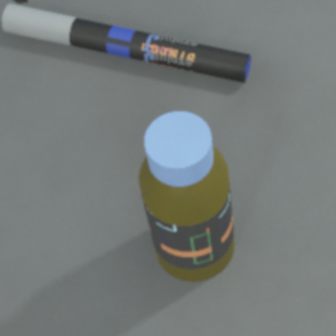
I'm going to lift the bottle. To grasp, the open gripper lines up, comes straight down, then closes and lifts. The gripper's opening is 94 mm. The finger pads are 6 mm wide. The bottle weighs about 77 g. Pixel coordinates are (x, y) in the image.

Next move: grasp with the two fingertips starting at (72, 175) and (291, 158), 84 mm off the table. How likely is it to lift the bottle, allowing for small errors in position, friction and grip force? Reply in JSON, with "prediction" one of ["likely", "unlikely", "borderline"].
{"prediction": "likely"}
